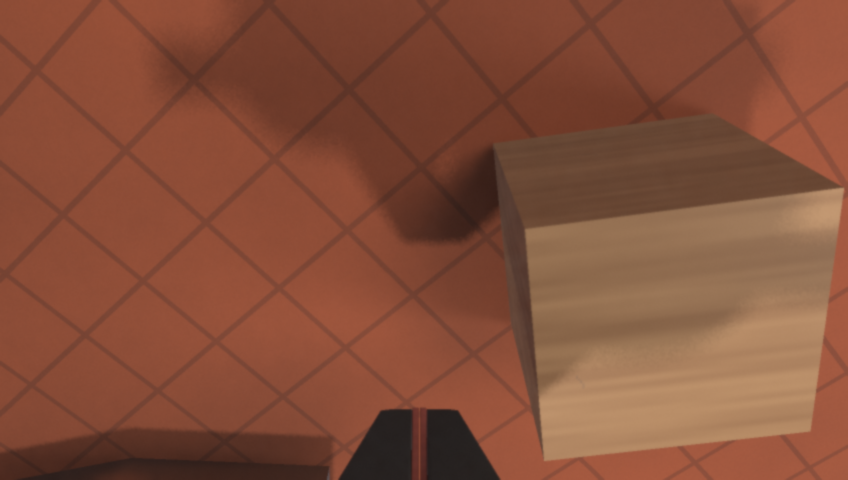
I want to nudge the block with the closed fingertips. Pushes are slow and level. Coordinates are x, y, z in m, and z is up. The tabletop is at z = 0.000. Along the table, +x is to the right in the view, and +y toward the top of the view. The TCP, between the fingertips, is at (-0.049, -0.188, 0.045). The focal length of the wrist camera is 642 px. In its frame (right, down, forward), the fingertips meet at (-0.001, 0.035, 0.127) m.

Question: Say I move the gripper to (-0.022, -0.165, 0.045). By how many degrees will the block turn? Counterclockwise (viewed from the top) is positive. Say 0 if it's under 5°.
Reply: -12

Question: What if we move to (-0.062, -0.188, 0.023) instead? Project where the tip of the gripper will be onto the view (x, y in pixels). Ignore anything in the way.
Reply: (362, 355)

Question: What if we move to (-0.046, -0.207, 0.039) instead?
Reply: (432, 470)

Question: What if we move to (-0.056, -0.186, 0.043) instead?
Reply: (382, 402)

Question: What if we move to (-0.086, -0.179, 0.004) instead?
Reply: (271, 280)

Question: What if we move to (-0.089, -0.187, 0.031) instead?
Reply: (231, 375)

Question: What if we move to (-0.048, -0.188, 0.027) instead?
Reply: (424, 364)
